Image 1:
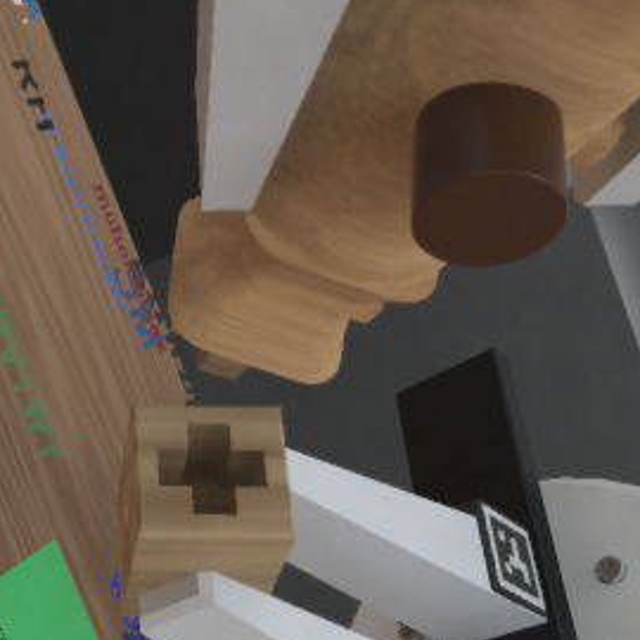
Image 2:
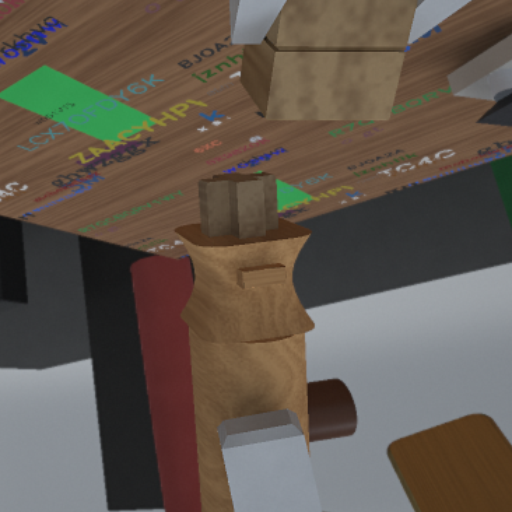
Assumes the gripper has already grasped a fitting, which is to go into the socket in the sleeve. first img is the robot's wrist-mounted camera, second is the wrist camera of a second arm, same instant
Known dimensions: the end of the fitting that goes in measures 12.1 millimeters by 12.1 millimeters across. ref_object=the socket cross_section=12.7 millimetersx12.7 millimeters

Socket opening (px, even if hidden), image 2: x=308, y=101
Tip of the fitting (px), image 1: x=218, y=331
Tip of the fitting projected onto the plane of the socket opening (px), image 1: x=201, y=400
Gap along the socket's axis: 13.6 mm
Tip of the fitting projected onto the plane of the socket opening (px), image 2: x=246, y=99
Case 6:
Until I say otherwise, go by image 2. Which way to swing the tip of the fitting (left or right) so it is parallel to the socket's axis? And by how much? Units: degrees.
11° right
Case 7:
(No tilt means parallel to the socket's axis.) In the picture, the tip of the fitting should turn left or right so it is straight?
right
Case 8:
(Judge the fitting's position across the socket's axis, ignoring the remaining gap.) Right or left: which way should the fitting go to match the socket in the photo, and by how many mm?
Right, 9.4 mm
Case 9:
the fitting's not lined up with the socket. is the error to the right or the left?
to the left
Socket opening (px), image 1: x=211, y=467
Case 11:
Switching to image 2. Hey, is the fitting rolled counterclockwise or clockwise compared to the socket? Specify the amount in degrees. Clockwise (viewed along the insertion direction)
8° clockwise
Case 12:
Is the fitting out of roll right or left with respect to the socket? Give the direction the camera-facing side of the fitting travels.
Right
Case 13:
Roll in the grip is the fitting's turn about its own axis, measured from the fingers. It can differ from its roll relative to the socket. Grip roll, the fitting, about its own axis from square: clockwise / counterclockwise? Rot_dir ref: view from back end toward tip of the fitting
Clockwise
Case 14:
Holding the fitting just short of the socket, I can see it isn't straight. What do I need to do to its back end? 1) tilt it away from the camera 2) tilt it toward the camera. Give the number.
1
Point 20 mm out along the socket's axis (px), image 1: x=240, y=368
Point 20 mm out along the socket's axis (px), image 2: x=289, y=212
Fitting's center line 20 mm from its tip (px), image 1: x=314, y=228
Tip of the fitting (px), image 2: x=236, y=177
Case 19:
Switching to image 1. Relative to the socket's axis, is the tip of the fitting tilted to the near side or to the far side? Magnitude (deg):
1° to the far side
